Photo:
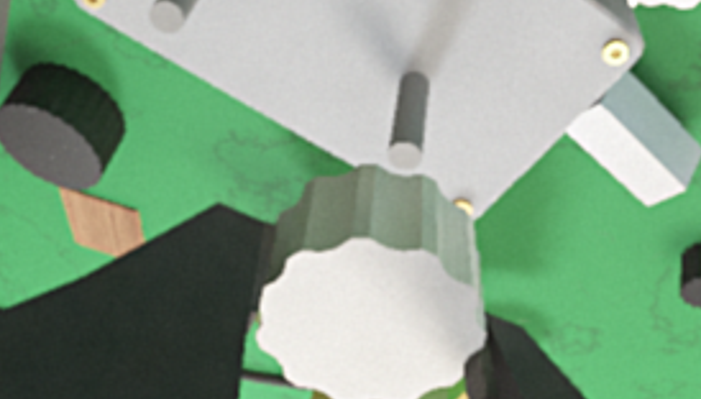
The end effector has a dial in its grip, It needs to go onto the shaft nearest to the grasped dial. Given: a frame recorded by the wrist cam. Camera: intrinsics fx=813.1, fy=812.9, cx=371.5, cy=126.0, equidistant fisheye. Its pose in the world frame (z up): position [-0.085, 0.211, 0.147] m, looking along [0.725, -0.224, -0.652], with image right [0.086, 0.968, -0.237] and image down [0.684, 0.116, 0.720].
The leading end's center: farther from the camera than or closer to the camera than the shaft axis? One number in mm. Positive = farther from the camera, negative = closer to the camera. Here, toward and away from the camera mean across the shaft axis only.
-6.1
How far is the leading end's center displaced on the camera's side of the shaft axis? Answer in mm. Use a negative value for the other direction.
6.1
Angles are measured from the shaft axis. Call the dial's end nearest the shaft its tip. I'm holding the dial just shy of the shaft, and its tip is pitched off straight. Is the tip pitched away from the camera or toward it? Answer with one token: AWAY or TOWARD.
AWAY
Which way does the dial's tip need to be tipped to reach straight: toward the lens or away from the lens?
Toward the lens, by 7.2°.
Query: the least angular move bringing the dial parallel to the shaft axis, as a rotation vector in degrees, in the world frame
[4, 7, 0]
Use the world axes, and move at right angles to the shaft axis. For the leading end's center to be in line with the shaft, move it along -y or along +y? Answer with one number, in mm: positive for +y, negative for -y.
1.5
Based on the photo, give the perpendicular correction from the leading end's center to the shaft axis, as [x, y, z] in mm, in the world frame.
[6.3, 1.5, 1.0]
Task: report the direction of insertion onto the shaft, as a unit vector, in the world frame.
[0.19, -0.13, -0.97]
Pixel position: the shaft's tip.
[404, 156]
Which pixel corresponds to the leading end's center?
[375, 250]
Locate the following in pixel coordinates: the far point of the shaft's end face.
[402, 170]
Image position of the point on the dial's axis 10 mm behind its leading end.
[371, 295]
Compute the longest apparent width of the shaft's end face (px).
35
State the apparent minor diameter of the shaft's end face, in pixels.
27
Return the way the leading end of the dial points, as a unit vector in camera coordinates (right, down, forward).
[0.05, -0.49, 0.87]
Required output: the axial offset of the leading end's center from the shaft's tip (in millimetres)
30.8
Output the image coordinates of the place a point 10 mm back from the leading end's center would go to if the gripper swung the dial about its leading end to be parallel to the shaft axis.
[367, 301]
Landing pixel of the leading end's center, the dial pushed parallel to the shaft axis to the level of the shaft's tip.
[395, 128]
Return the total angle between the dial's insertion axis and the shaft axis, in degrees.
7.8
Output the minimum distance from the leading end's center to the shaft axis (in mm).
6.6
